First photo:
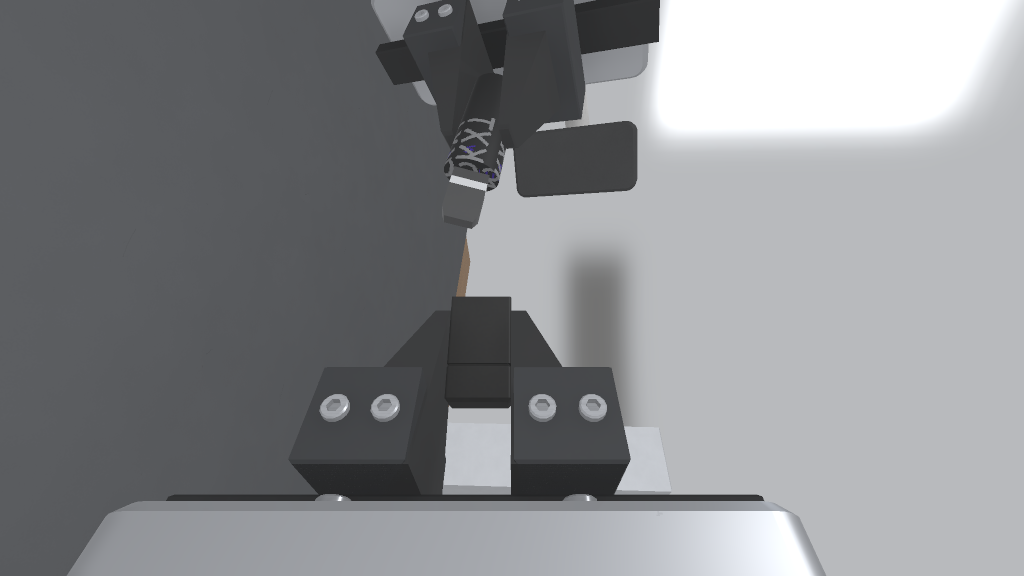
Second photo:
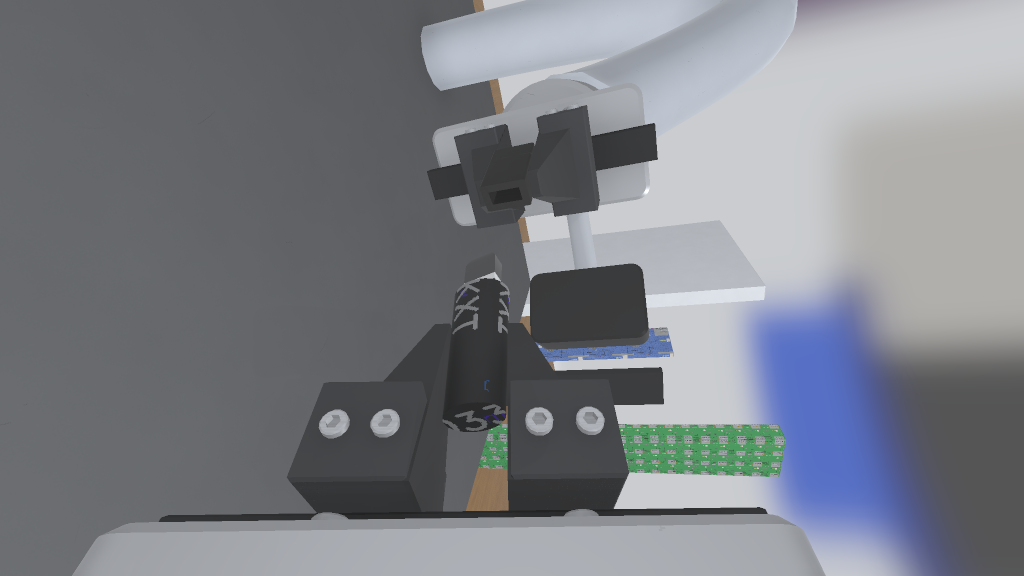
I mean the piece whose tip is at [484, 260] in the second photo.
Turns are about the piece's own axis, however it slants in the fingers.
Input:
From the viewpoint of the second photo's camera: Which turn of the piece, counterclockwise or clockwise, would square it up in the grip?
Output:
clockwise
